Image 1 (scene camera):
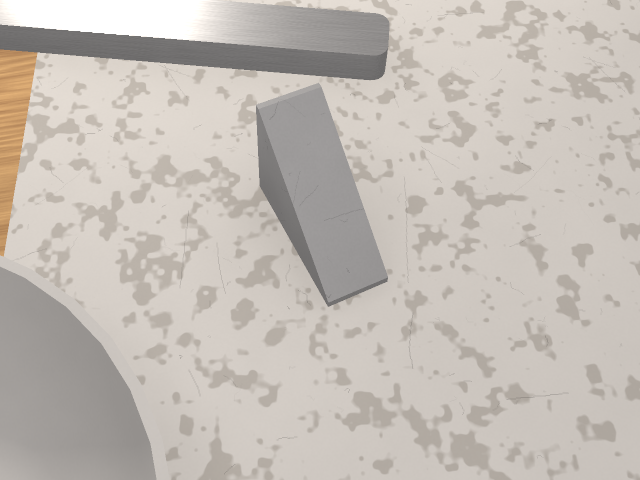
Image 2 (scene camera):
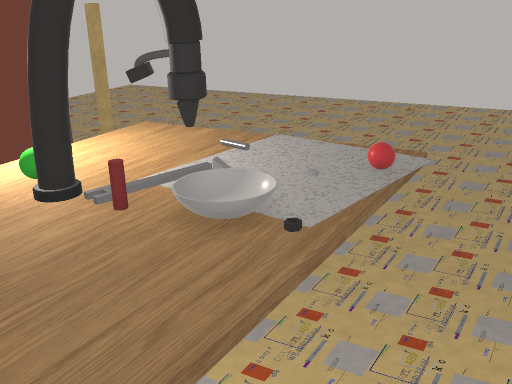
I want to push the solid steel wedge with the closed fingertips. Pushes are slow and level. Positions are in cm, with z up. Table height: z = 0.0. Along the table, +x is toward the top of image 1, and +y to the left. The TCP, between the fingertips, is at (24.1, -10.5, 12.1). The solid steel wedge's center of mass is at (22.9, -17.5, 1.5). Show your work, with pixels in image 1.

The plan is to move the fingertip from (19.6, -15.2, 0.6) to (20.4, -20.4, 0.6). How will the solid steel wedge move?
Center of mass: (312, 190)
Path: (239, 286) to (397, 267)
Looking along the push, its line passes 2.8 cm right of the center of mass.
Pushing on the right turns it counterclockwise.
Answer: It slides, and turns counterclockwise by about 40° (seen from above).
